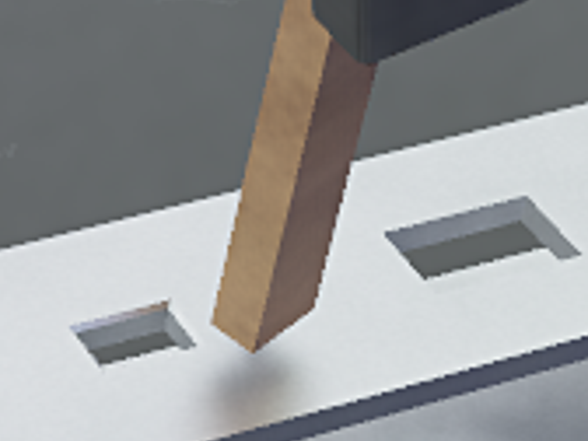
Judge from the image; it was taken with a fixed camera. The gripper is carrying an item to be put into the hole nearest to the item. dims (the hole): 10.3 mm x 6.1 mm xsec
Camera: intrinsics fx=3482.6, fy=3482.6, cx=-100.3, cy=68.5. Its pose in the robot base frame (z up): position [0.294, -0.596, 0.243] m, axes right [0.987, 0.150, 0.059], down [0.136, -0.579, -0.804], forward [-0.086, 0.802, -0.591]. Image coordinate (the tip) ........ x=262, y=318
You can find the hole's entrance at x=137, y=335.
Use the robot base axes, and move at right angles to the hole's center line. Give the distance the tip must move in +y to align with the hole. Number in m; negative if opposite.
-0.0011
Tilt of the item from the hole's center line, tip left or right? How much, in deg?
3.4° left
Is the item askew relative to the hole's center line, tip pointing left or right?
left
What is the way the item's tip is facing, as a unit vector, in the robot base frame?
[-0.06, 0.07, -1.00]
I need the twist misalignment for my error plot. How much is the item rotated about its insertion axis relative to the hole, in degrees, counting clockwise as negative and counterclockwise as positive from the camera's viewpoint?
21.7°
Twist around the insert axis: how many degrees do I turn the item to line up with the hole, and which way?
21.7°, clockwise
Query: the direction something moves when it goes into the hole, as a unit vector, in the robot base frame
[0.00, 0.00, -1.00]
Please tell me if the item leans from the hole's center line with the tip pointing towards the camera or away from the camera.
away
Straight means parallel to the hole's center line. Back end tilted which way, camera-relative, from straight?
Toward the camera.
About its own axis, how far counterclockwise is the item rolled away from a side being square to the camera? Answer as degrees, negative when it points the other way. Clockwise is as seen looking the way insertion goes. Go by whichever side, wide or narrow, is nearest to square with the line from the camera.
-29.8
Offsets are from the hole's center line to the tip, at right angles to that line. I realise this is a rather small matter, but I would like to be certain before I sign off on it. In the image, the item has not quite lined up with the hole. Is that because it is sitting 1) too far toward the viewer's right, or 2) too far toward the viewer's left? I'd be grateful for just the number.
1
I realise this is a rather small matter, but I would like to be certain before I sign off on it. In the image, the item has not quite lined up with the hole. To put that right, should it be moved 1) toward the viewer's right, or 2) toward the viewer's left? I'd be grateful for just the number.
2
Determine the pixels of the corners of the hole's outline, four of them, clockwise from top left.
x=76, y=328, x=168, y=304, x=198, y=342, x=105, y=367
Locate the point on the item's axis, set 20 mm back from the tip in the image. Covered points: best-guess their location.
x=299, y=166
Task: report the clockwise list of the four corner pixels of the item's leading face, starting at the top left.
x=209, y=325, x=271, y=280, x=314, y=310, x=252, y=356
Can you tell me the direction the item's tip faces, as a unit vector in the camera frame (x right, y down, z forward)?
[-0.11, 0.75, 0.65]
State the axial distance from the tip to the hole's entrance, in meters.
0.0035
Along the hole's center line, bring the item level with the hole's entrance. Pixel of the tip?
x=257, y=345
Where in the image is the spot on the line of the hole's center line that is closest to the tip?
x=140, y=307
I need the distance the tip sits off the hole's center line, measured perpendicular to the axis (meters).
0.0118
